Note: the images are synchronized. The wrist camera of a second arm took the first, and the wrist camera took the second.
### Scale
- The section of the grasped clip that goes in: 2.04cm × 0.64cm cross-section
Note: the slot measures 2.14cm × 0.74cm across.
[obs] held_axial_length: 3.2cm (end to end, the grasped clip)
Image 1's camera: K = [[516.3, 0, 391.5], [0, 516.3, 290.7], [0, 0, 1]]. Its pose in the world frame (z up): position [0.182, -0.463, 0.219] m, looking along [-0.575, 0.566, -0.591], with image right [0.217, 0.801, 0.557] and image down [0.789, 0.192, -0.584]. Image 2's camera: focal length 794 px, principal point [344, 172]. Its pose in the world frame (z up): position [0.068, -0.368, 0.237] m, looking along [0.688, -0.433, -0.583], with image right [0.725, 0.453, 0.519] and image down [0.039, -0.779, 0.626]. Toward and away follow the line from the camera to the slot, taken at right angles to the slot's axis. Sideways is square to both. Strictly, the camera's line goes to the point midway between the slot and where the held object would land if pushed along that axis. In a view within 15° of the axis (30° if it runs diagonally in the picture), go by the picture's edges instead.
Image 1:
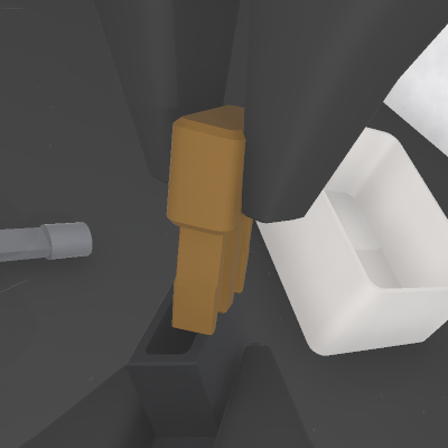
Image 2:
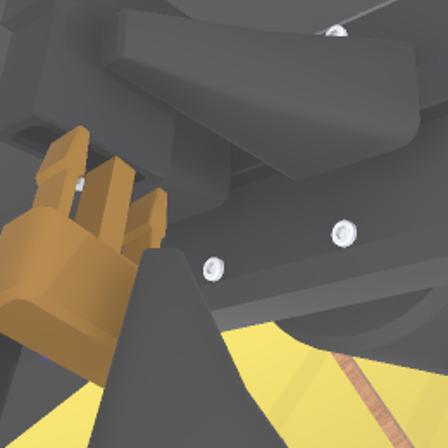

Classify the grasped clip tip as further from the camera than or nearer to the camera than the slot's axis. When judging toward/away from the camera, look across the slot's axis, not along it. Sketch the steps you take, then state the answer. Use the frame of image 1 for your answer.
Image 1: tip at [210, 306], slot at [185, 312]
Image 2: tip at [111, 170], slot at [81, 158]
Let g be the gap along the axis, d the offset away from image 1's camera, and s the offset to the right in image 1
s ≈ 4.3 mm
In image 1 it looks -0.1 mm out along the axis: 0.81 g + 0.58 d - 0.02 s = -0.1
In image 2 it looks 4.6 mm across the axis (right is positive): -0.99 d + 0.12 s = 4.6
Solving: g = 2.9 mm, d = -4.1 mm
Answer: Nearer

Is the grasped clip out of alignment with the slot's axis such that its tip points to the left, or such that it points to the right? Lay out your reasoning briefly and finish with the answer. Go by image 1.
Tip at [210, 306]
30 mm back along its center line: [230, 131]
If it were straight, that would be at [163, 136]
The difference has a component of 68.7 px to the right
At about 7.2 px/mm, that's 68.7 / 7.2 = 9.5 mm
Its tail end leans asin(9.5 / 30) = 18° that way, so its tip points to the left
Answer: Left

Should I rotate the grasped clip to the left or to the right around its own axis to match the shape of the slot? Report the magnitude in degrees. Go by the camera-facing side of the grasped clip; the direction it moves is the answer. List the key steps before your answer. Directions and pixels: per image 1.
Across its tip, its midline runs from [192, 302] to [229, 310]
Matched to the slot, that would run from [192, 302] to [229, 309]
So it's rolled about 2° to the left
Answer: Right, 2 degrees

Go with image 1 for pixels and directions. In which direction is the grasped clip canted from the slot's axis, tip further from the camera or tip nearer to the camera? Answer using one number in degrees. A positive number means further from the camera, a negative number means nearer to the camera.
-5

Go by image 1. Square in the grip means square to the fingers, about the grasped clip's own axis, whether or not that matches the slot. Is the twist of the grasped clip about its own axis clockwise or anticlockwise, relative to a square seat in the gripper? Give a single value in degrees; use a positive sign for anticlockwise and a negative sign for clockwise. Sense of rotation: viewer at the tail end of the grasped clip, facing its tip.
32

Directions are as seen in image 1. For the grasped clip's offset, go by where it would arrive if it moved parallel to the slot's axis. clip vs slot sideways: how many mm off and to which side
4.3 mm, right

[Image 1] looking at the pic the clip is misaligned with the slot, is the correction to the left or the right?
to the left

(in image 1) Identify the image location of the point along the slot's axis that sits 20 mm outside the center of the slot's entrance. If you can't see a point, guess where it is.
[153, 213]

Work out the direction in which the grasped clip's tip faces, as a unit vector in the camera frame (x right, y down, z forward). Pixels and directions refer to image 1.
[-0.24, 0.89, 0.39]

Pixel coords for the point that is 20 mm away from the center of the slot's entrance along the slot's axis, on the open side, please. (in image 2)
[59, 279]

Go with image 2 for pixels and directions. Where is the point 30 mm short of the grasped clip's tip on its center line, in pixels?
[76, 334]

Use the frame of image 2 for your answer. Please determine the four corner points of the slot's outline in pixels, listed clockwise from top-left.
[6, 137], [36, 123], [149, 177], [120, 189]

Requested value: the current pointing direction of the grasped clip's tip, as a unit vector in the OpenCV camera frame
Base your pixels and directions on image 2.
[-0.06, -0.69, 0.72]

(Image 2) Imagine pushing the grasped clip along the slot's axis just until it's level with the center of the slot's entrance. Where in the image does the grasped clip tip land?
[114, 153]

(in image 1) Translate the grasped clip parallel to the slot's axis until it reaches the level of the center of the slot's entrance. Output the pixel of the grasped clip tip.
[214, 319]

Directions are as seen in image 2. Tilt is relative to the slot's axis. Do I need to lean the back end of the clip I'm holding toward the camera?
No.
